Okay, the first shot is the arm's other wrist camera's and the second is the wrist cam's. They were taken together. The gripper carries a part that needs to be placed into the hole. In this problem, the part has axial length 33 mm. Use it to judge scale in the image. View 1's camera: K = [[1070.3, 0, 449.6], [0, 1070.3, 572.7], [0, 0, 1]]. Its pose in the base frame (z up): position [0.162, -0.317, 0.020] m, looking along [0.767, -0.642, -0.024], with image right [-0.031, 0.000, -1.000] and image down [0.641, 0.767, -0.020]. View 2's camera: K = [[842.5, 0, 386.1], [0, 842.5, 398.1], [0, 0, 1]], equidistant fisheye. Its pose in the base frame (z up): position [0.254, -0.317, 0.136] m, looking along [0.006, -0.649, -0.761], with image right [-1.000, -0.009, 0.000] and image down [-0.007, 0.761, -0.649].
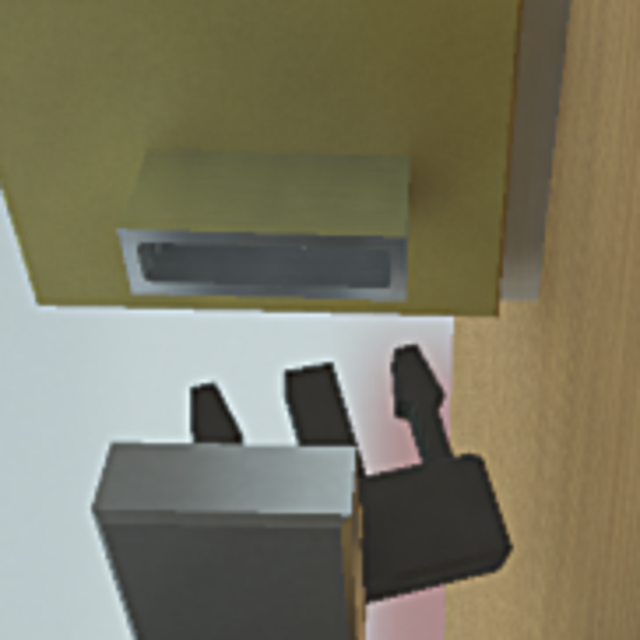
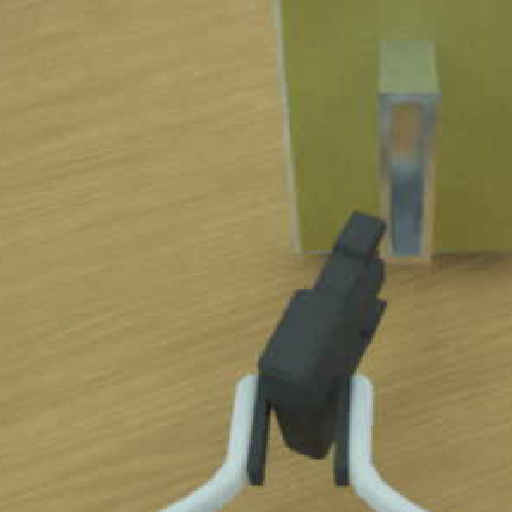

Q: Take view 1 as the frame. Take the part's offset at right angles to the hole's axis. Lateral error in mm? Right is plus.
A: 7.9 mm
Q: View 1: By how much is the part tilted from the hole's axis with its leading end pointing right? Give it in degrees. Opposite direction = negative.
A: -22
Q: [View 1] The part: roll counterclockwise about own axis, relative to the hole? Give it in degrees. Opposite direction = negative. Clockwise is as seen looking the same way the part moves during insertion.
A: -4
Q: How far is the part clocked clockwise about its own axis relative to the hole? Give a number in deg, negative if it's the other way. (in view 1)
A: 4
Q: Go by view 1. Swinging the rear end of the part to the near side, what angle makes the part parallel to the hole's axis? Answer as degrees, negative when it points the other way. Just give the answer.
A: 20
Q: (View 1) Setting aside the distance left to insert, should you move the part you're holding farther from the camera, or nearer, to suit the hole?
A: Nearer
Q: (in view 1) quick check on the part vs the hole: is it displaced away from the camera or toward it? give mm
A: away from the camera, 5.1 mm
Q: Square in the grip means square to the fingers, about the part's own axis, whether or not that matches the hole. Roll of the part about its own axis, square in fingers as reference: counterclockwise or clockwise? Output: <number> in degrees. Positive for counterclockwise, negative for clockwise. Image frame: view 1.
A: 0
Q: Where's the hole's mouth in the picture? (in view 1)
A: [266, 265]
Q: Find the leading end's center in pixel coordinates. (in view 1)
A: [306, 374]
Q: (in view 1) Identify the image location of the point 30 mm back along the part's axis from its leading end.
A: [364, 574]
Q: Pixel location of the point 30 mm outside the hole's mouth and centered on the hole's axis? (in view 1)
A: [239, 404]
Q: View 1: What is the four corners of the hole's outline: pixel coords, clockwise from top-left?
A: [135, 242], [391, 249], [392, 288], [143, 282]
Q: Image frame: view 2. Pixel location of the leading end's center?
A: [371, 263]
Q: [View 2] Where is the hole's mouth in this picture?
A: [407, 184]
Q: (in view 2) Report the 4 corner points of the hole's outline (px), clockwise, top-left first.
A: [390, 102], [427, 102], [421, 256], [390, 256]
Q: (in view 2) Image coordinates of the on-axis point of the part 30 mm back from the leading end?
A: [300, 405]
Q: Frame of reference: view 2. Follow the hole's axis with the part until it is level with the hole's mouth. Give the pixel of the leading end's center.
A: [372, 211]
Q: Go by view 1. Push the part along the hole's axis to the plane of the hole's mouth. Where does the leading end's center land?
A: [315, 306]
